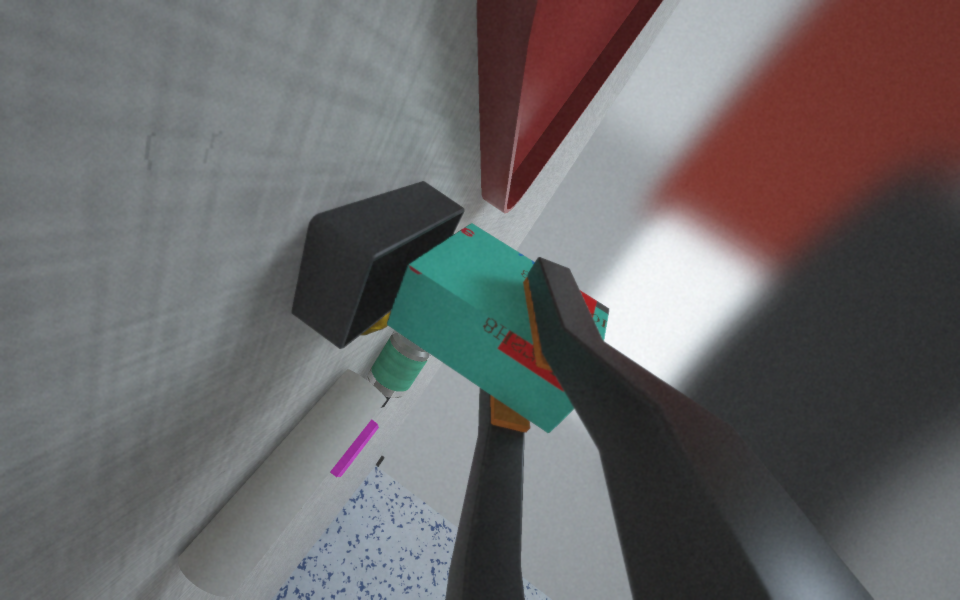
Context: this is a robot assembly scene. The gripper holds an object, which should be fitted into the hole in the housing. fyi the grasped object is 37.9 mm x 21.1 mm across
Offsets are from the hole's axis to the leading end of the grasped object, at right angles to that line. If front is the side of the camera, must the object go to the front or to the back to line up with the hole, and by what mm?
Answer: To the front, 6.0 mm.

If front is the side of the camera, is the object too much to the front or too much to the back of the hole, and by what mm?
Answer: Too much to the back, 6.0 mm.

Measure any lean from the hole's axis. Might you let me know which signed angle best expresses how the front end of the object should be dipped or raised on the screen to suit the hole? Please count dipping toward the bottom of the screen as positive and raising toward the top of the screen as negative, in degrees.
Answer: -2°

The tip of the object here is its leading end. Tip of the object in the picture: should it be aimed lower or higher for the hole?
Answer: higher

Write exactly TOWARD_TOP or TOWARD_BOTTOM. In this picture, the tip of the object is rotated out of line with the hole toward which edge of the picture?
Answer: TOWARD_BOTTOM

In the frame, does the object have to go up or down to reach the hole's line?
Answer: It has to go down in the frame.
